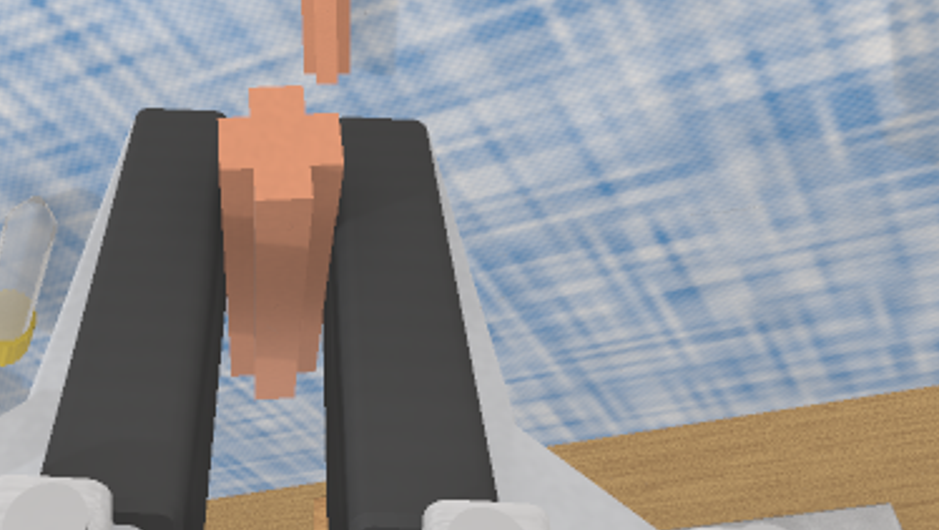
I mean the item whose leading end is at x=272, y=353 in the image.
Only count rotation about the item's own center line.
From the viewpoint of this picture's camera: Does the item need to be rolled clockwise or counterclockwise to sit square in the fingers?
clockwise
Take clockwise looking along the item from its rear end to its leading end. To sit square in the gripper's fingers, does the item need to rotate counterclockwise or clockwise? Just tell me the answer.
clockwise
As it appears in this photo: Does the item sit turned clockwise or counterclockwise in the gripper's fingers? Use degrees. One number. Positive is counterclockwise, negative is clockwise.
+6
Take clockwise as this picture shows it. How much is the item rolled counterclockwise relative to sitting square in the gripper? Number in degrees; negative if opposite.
+6
